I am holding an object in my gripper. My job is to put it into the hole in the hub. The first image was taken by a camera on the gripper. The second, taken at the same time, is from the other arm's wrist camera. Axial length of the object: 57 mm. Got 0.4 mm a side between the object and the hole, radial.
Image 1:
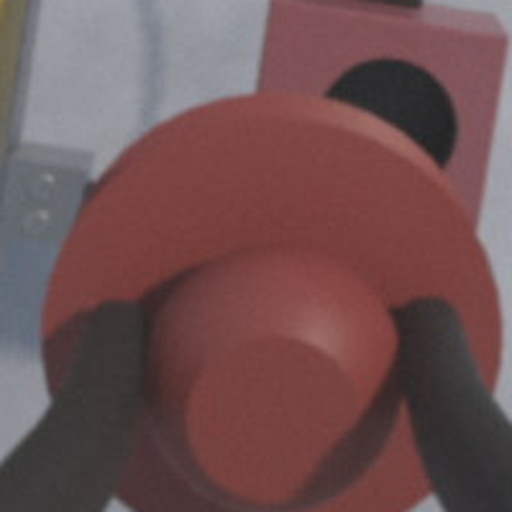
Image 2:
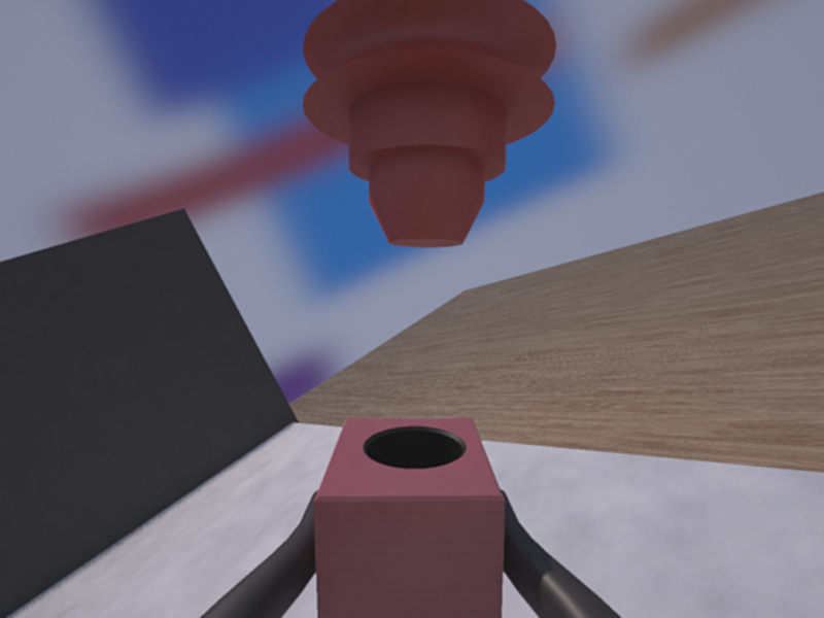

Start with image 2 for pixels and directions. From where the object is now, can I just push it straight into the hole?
No. Swing the object's tail end 5.4° toward the viewer, pivoting on its tip. Move the object 2.8 mm to the left and 17.8 mm away from the viewer. Then guide it straight in.
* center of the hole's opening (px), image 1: [386, 128]
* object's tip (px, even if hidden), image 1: [273, 217]
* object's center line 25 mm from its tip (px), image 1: [273, 287]
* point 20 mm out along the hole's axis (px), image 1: [388, 156]
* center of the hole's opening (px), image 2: [414, 445]
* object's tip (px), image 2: [425, 243]
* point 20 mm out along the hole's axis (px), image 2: [414, 374]
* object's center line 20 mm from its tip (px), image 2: [427, 153]
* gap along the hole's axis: 54.8 mm
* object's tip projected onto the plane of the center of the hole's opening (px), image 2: [425, 476]
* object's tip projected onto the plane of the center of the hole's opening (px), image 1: [297, 124]
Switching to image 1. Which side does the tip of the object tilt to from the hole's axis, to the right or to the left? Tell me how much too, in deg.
5.1° left
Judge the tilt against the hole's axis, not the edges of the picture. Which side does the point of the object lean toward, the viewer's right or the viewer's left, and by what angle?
The viewer's left, 5.1°
